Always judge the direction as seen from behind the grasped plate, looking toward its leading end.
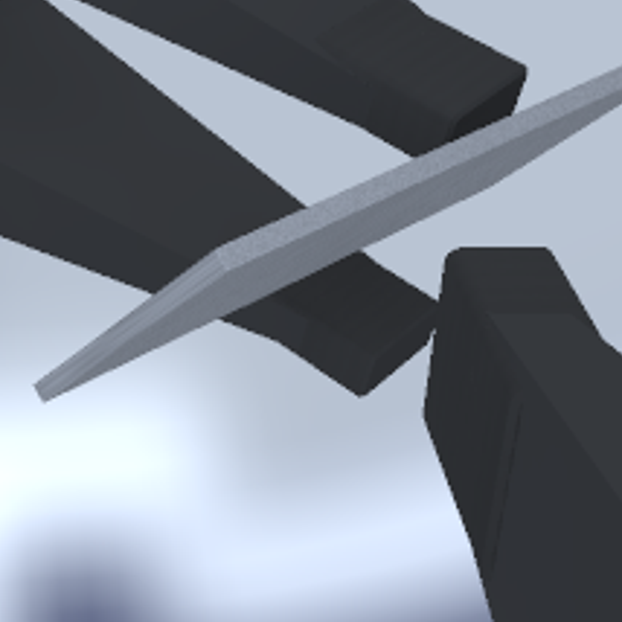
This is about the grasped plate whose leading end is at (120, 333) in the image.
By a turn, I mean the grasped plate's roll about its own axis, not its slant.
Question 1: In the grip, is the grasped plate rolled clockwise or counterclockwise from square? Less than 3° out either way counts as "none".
counterclockwise
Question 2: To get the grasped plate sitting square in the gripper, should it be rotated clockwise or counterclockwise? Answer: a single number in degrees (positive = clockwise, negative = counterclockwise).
30
